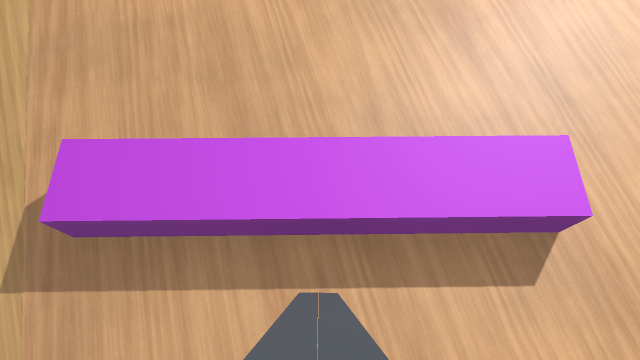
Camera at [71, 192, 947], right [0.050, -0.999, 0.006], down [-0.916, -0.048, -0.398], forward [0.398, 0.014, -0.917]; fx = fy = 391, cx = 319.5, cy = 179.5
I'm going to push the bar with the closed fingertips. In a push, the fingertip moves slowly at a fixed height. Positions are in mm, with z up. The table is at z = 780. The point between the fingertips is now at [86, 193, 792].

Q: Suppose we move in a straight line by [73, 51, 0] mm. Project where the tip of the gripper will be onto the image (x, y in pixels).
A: [215, 131]

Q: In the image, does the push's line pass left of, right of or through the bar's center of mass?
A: Left of it

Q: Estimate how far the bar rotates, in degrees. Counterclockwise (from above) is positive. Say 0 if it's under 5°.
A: -23
